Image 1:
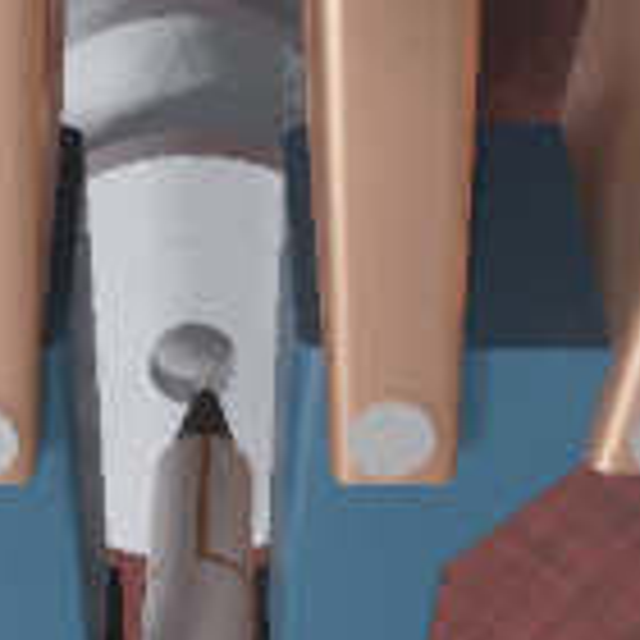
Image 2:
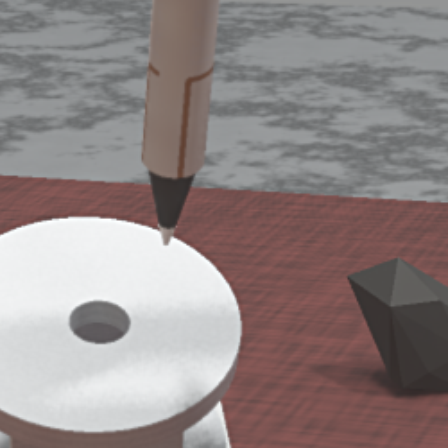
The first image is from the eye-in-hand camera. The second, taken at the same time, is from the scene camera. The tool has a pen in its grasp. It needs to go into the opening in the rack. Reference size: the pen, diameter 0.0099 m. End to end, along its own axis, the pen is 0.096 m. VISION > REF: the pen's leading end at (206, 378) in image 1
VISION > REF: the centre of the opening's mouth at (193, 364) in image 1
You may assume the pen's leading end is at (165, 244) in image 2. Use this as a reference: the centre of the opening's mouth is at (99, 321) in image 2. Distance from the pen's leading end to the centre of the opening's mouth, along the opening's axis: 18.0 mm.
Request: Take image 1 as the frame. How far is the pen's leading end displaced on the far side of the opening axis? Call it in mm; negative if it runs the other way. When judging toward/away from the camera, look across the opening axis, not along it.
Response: -9.9
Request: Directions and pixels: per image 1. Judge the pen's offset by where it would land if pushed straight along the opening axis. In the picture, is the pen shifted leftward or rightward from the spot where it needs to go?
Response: It's shifted rightward.
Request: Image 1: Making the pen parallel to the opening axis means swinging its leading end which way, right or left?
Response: left
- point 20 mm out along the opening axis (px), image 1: (200, 472)
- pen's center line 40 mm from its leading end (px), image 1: (197, 632)
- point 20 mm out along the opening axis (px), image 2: (104, 233)
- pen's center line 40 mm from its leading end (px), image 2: (183, 36)
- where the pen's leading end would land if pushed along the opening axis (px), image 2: (159, 323)
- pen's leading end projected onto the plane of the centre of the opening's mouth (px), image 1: (200, 281)
